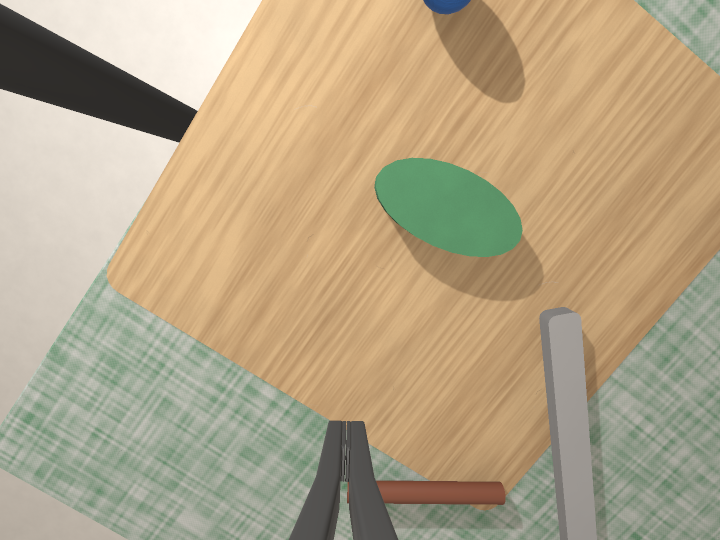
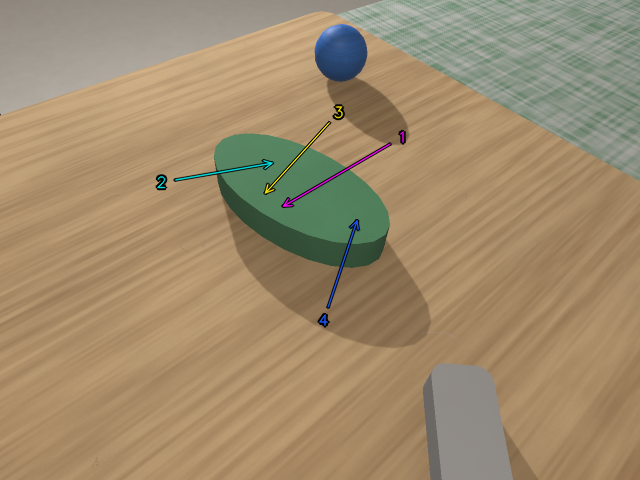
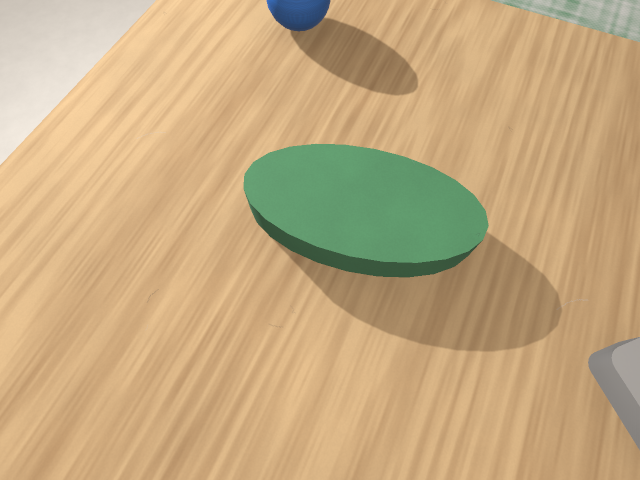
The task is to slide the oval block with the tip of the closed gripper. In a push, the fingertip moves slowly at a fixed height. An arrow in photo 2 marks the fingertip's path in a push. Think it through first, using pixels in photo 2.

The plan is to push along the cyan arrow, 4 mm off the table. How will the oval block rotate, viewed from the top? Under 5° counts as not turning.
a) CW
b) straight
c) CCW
Center of mass: [296, 195]
Path: [175, 180] to [271, 163]
Looking along the push, its line passes 35 mm left of the center of mass.
Pushing on the left turns it clockwise.
Answer: a
